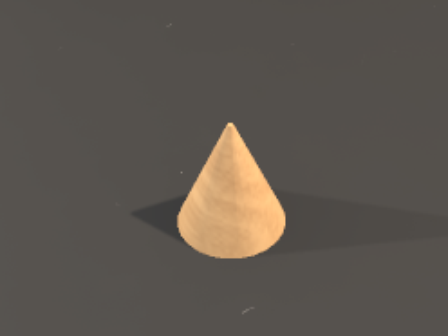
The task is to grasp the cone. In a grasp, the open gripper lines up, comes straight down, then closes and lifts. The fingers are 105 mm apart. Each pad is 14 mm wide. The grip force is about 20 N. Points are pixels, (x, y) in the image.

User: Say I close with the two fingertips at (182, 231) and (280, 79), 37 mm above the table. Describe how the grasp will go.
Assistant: It's held firmly, and lifts cleanly.
